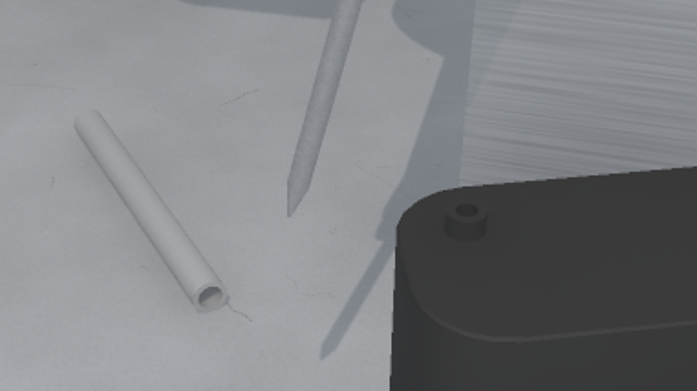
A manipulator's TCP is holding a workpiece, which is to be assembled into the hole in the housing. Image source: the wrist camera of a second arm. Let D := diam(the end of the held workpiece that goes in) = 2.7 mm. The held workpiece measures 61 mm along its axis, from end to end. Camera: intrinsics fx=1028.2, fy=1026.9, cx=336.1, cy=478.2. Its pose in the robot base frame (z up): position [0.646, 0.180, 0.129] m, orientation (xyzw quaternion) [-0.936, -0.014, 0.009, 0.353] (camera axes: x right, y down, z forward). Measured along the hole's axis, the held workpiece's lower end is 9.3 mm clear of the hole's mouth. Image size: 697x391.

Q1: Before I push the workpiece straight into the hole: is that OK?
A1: No. Swing the workpiece's top 16.3 deg left and 15.4 deg closer to the camera, pivoting on its bottom. Move the workpiece 0.0229 m right and 0.0160 m farther from the camera. Then guide it straight in.

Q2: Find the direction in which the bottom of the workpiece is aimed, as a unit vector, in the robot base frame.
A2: [-0.28, -0.25, -0.93]

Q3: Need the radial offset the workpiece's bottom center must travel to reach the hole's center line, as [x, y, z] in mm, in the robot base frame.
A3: [23.1, 15.6, 0.0]

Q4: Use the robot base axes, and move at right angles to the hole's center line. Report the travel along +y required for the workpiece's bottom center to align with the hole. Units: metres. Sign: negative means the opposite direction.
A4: 0.0156
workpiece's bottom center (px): [289, 216]
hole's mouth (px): [467, 210]
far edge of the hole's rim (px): [466, 203]
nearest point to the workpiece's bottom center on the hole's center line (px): [473, 149]
